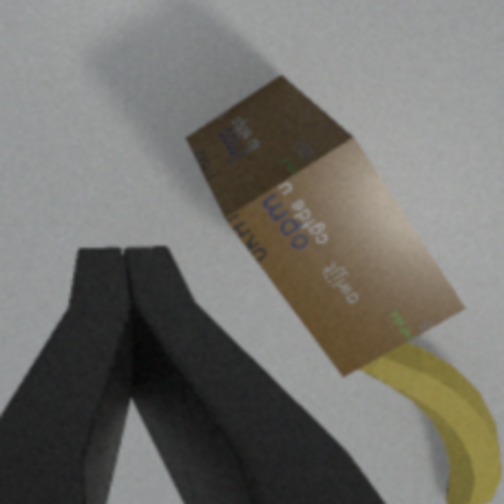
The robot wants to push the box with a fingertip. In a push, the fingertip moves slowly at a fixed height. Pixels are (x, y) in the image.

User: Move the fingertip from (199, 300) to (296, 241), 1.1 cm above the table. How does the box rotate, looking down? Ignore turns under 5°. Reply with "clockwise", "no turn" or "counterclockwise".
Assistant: counterclockwise
